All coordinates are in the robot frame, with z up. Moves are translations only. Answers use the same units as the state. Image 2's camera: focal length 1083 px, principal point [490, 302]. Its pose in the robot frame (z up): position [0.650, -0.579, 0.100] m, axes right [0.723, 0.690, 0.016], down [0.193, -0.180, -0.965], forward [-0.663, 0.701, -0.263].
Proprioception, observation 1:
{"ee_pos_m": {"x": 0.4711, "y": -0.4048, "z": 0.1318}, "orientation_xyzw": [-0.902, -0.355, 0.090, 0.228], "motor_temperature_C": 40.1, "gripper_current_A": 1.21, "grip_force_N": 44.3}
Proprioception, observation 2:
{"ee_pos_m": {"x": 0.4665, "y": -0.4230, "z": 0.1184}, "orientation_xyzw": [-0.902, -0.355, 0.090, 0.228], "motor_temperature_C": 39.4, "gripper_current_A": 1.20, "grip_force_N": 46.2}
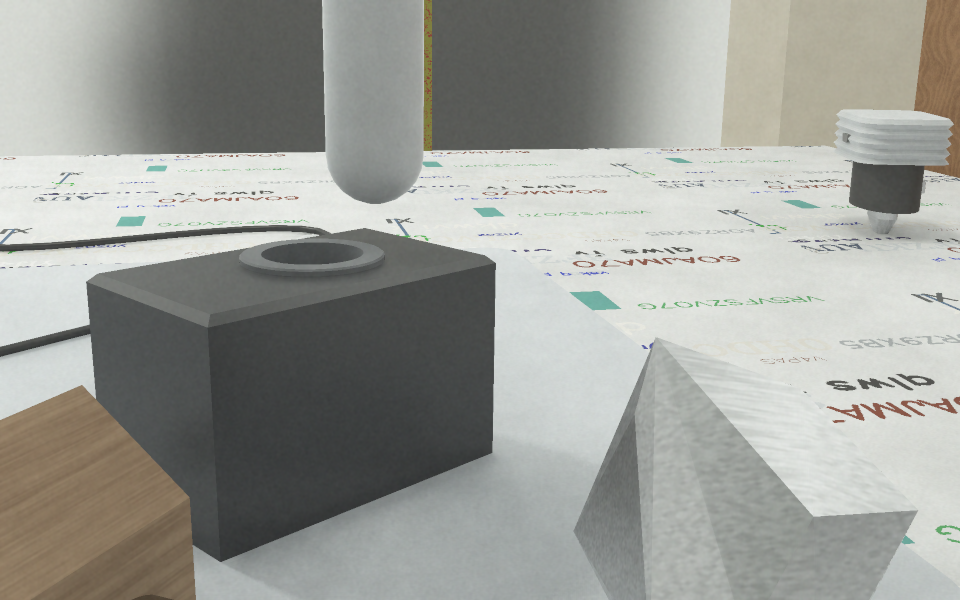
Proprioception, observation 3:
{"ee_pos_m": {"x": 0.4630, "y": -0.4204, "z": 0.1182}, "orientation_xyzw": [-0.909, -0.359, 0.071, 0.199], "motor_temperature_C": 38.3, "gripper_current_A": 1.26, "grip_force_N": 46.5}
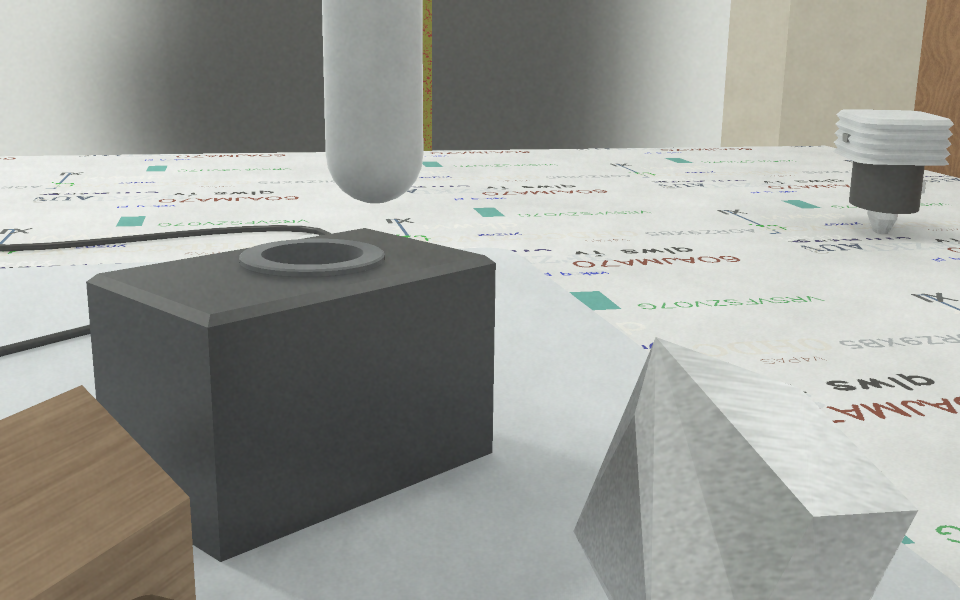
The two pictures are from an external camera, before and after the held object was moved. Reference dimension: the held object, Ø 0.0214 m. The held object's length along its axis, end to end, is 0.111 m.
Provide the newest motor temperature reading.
38.3 C
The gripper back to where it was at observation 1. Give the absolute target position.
{"x": 0.4711, "y": -0.4048, "z": 0.1318}
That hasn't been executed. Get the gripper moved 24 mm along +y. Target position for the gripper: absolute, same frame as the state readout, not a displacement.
{"x": 0.4630, "y": -0.3964, "z": 0.1182}
